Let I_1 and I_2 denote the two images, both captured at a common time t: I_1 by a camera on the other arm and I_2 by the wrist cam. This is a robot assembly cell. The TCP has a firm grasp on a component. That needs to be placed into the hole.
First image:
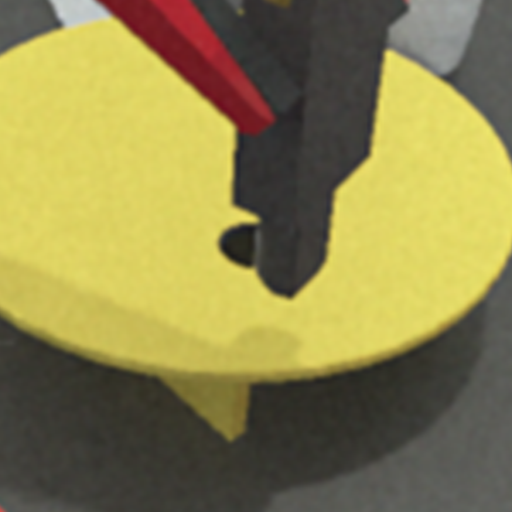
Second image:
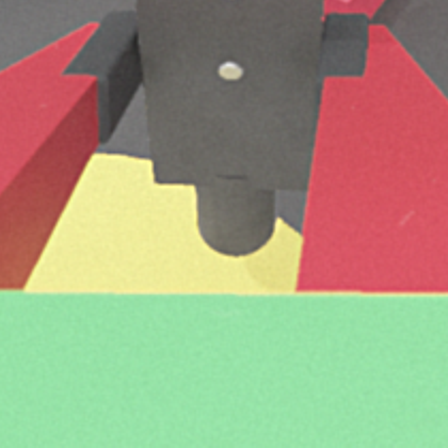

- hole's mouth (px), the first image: (256, 245)
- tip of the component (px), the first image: (291, 279)
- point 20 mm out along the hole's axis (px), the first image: (269, 149)
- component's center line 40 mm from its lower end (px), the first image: (313, 64)
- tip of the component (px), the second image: (236, 228)
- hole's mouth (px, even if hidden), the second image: (136, 354)
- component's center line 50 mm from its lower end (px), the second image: (233, 12)
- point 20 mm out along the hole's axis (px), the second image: (117, 285)
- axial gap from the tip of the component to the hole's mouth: 0.0101 m
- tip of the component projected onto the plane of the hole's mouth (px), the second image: (241, 263)
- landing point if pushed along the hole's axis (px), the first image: (283, 326)
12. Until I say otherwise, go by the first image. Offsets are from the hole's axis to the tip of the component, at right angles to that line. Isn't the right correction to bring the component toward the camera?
No
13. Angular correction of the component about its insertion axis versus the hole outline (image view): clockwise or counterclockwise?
clockwise
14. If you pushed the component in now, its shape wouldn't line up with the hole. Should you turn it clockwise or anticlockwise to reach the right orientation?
Turn it clockwise.
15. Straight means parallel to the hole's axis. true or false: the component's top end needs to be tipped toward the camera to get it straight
false
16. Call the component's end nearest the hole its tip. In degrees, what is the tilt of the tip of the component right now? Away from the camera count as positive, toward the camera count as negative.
+2.8°
